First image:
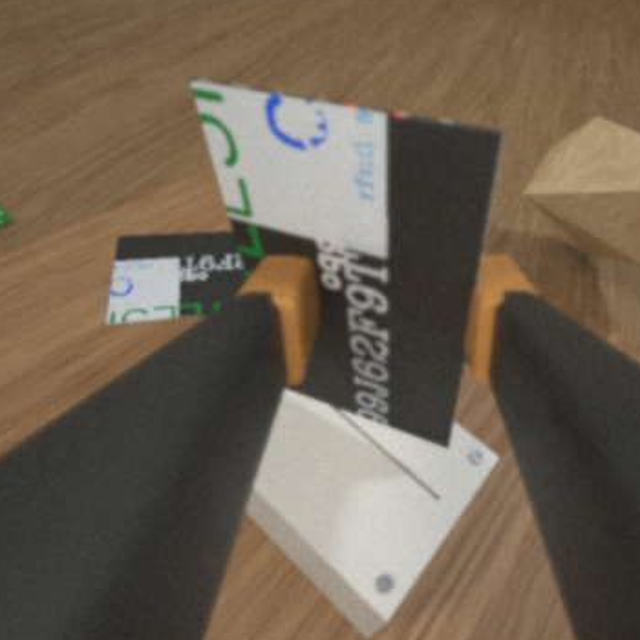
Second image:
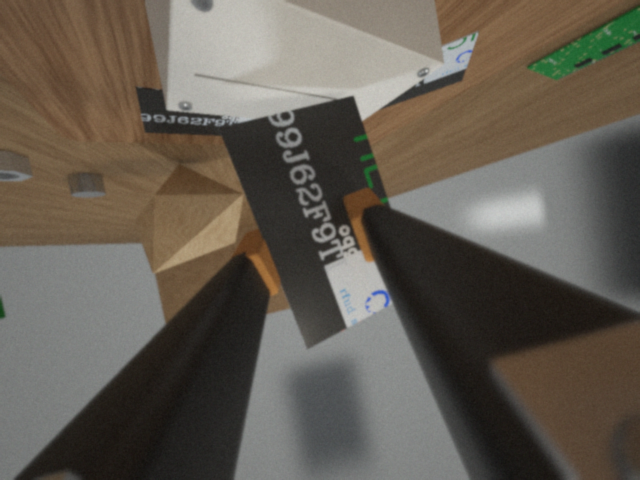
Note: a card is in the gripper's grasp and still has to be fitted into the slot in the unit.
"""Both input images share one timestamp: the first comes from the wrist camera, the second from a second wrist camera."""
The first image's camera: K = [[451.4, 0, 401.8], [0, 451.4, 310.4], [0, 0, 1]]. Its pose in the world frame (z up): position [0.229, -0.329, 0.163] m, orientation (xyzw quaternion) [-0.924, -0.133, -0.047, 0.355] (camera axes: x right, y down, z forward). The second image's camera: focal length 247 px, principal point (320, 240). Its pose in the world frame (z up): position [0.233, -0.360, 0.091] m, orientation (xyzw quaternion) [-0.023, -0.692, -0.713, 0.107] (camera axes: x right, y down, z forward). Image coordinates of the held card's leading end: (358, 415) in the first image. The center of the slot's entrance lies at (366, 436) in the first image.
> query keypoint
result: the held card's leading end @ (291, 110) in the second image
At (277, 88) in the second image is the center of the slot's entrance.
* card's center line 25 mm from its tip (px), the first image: (354, 358)
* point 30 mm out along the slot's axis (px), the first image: (381, 382)
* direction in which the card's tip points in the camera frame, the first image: [-0.02, 0.72, 0.69]
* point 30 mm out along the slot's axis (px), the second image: (292, 171)
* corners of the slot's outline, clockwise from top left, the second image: (198, 73), (335, 98), (333, 99), (197, 76)
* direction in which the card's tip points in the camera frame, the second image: [-0.35, -0.93, -0.12]
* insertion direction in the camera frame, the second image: [-0.18, -0.98, -0.04]
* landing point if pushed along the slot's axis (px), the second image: (287, 90)
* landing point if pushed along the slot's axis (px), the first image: (356, 426)
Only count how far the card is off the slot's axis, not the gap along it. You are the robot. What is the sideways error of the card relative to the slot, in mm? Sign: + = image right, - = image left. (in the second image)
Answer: +4 mm
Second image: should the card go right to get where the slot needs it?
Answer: no
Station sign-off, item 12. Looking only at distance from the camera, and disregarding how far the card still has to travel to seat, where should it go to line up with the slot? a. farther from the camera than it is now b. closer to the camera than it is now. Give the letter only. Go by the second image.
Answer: b
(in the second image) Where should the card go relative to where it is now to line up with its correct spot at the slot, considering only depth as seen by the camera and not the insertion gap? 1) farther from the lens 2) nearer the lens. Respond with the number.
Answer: 2
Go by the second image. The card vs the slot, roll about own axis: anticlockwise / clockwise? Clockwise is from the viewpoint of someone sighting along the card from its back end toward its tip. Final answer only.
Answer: anticlockwise
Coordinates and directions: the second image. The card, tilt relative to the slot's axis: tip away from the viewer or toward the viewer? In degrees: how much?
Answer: toward, 4 degrees
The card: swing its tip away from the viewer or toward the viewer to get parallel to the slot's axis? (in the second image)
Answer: away
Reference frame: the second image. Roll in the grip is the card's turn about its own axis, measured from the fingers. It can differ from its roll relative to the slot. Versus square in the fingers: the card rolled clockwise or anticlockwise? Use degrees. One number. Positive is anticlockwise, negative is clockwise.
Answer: -23
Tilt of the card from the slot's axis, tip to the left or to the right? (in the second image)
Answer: left
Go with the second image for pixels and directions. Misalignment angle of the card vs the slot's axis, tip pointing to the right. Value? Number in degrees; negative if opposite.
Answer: -10
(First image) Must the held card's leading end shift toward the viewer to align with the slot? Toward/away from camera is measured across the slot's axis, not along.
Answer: yes
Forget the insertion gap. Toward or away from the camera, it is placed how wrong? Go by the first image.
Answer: Too far away from the camera
